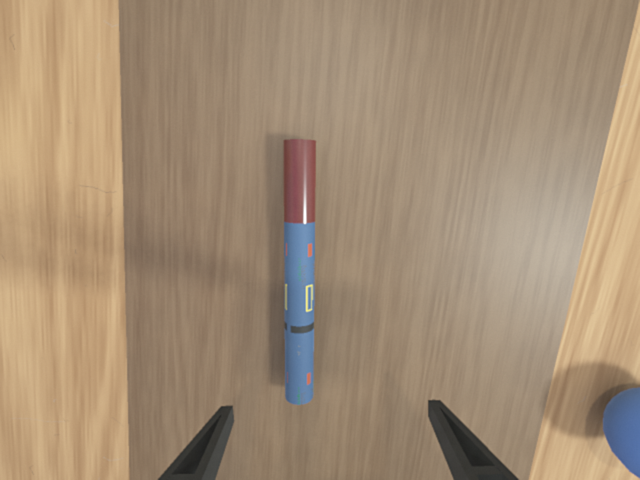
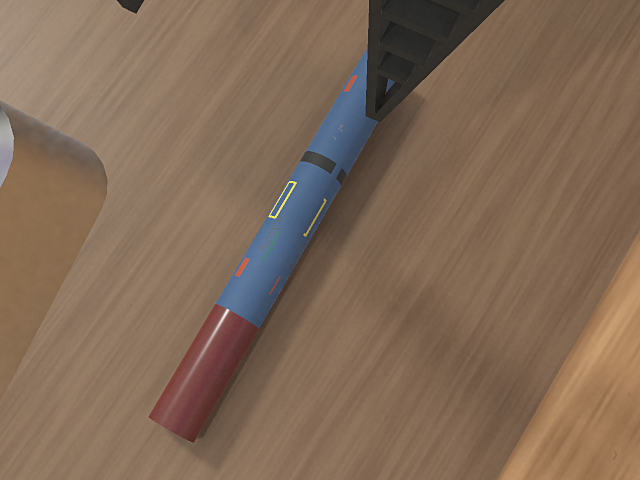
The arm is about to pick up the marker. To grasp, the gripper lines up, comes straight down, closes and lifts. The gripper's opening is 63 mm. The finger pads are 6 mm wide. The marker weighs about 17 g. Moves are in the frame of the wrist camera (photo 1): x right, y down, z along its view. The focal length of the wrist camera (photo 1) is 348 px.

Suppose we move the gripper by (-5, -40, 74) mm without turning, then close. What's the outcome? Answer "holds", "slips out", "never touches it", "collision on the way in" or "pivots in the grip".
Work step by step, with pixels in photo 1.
Open fingertips: (258, 269) and (375, 265)
Their height above the table: 5 mm
Way in: clear.
The fingers overlap it by 11 mm from their tips.
Width at the pads: 15 mm
Once gripped, the pads press on it head-on.
Weight: about 17 g
Center of mass: (299, 276), 4 mm horizontally from the middle of where it's gripped
The pads can hold that.
Answer: holds

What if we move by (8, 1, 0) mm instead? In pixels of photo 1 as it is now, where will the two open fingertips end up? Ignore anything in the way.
(259, 415) and (453, 410)

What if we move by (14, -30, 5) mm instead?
(279, 317) and (466, 312)

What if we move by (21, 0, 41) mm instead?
(303, 367) and (446, 363)

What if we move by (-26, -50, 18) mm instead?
(175, 257) and (342, 251)
